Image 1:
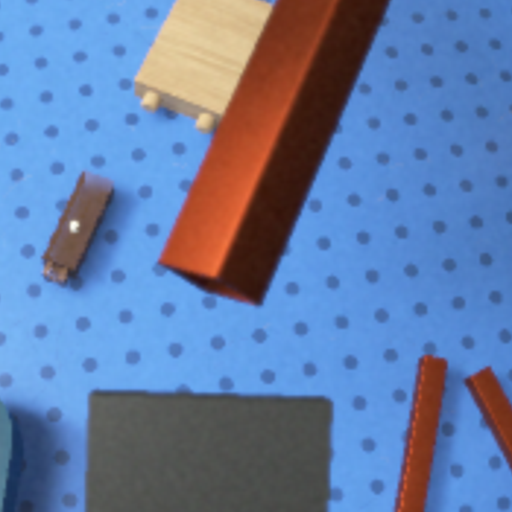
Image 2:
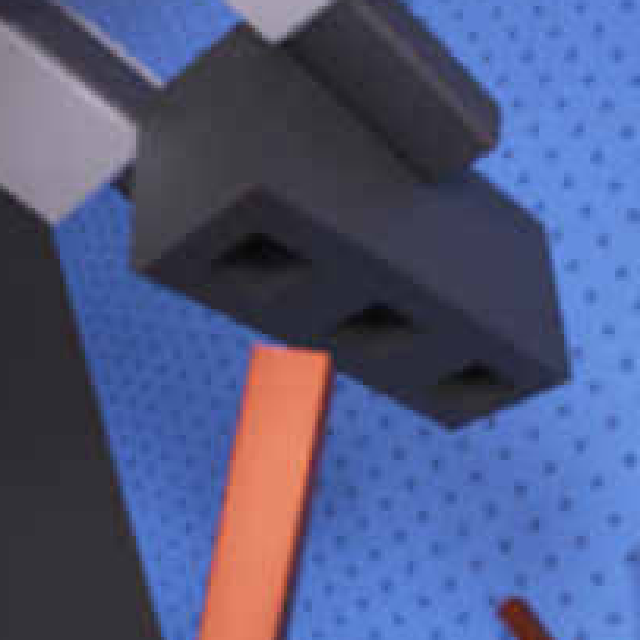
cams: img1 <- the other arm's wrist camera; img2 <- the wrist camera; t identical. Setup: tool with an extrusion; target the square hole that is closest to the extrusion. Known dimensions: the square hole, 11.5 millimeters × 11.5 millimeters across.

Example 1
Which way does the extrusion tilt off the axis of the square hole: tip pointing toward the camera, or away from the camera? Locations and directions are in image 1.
toward
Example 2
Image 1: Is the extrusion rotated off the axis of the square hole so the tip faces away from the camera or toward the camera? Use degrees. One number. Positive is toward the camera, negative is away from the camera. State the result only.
+4
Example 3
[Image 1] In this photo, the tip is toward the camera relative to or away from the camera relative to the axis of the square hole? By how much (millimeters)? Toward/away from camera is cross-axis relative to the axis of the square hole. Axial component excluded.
away, 5.0 mm
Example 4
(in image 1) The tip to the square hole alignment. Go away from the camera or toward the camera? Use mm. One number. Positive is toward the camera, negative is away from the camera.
+5.0
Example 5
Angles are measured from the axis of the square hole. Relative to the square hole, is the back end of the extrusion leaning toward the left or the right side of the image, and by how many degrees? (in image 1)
Toward the right side, 21 degrees
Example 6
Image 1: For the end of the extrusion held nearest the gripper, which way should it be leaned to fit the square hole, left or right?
left
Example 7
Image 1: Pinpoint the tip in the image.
(209,284)
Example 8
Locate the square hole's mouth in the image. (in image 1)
(213,393)
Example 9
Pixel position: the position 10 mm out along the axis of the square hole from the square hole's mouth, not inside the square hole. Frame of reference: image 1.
(216,305)
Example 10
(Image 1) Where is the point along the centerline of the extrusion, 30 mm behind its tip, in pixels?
(303,70)
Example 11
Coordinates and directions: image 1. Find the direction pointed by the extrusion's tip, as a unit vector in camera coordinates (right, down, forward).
[-0.38, 0.92, -0.04]
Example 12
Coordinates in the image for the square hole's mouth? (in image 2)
(260,268)
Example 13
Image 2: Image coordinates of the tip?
(296,361)
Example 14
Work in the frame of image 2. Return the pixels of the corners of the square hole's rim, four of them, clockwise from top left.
(198,271), (257,230), (322,266), (262,303)
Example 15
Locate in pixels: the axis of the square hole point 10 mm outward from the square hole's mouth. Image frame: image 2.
(262,330)
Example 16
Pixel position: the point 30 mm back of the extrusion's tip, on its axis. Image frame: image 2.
(252,591)
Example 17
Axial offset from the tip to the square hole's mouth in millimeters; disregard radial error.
13.0 mm
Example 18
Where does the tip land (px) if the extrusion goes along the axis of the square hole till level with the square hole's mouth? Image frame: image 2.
(292,280)
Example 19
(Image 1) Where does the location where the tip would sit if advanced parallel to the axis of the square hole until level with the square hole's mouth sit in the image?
(205,393)
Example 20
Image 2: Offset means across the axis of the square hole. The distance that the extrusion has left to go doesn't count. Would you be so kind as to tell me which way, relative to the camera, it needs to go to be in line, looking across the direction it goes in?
Toward the camera
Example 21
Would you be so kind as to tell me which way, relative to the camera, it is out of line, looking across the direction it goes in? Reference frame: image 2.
Away from the camera
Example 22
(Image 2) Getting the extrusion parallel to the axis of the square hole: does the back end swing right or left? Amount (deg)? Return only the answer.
right, 12 deg
